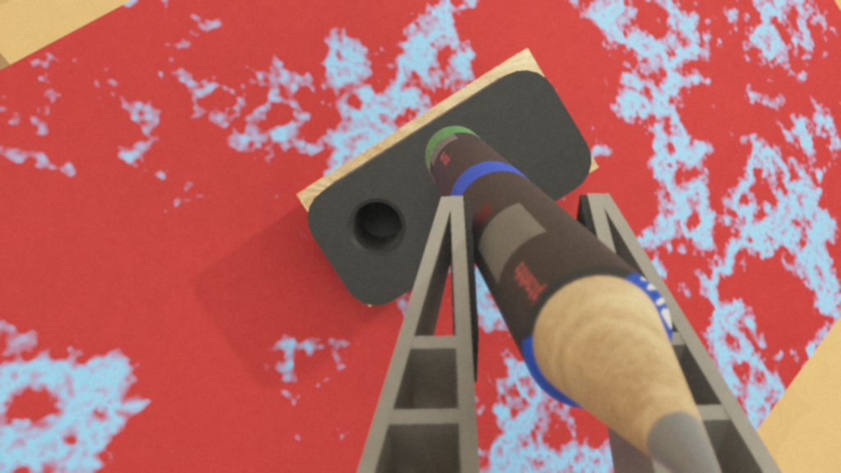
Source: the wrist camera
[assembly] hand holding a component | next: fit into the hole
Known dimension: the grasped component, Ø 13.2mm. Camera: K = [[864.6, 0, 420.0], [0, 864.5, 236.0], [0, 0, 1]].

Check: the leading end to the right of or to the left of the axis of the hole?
right
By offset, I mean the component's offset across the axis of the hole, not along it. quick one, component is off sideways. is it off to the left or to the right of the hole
to the right
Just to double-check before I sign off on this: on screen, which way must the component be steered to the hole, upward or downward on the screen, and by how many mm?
Downward, 22.2 mm
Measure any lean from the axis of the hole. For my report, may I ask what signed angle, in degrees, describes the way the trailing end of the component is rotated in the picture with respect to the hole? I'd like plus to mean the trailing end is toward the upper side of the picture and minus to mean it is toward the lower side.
-4°
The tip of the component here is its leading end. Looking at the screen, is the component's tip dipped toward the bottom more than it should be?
No
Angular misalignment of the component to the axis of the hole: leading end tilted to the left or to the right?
left
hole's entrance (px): (376, 227)
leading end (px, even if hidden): (454, 155)
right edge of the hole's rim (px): (401, 227)
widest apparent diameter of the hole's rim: 50 px
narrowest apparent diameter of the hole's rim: 49 px
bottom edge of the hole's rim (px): (376, 251)
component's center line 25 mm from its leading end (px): (467, 171)
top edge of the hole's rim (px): (376, 202)
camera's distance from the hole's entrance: 23.7 cm
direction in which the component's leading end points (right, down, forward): [-0.06, -0.22, 0.97]
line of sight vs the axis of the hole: 9°
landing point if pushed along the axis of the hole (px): (450, 145)
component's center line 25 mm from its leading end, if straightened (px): (457, 162)
